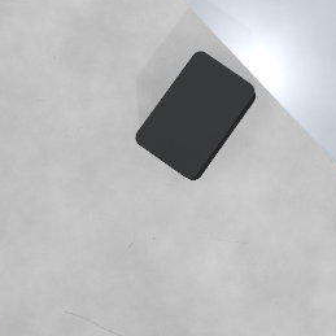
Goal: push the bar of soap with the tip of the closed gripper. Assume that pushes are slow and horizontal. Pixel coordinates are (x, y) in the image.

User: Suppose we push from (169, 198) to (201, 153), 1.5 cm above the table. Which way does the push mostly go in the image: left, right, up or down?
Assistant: up

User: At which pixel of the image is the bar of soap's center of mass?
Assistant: (197, 116)

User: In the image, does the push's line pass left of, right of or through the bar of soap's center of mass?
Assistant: Right of it

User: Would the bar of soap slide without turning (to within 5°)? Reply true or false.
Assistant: false
